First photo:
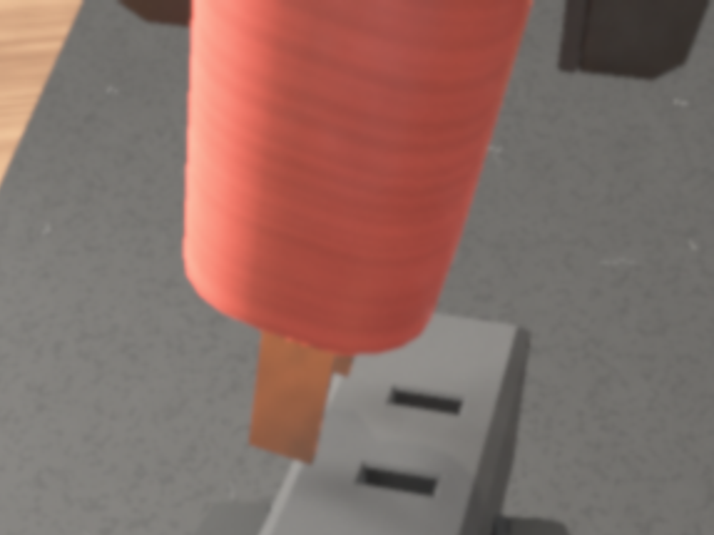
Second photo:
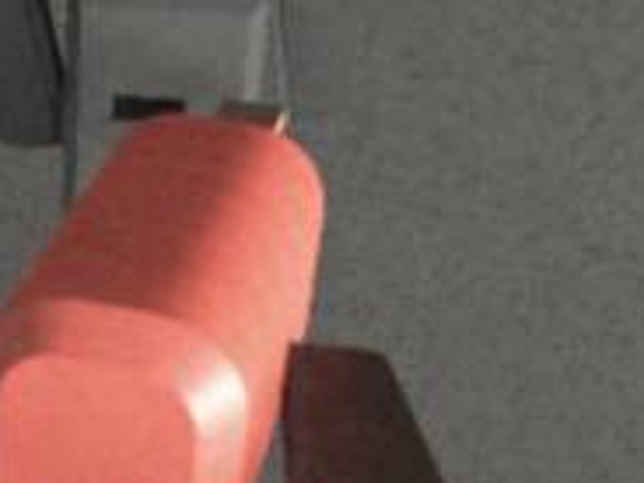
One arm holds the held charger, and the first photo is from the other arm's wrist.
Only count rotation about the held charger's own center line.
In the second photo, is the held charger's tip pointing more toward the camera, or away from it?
away
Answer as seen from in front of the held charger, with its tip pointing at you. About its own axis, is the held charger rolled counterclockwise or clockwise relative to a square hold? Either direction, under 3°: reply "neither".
neither
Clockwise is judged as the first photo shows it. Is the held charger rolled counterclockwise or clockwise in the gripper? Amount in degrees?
0°
